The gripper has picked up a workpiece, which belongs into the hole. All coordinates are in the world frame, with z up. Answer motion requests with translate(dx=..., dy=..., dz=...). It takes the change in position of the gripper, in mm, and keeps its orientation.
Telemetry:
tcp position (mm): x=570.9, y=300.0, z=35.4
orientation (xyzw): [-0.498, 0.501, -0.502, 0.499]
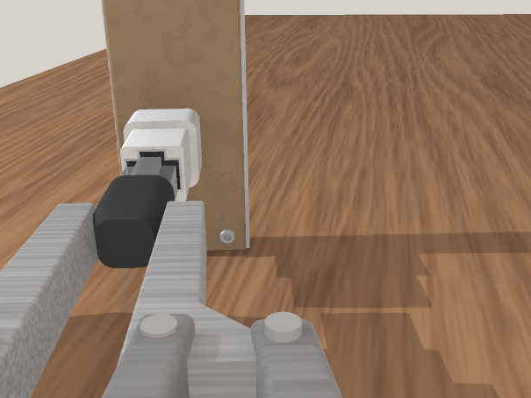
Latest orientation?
[-0.498, 0.501, -0.502, 0.499]
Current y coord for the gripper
300.0
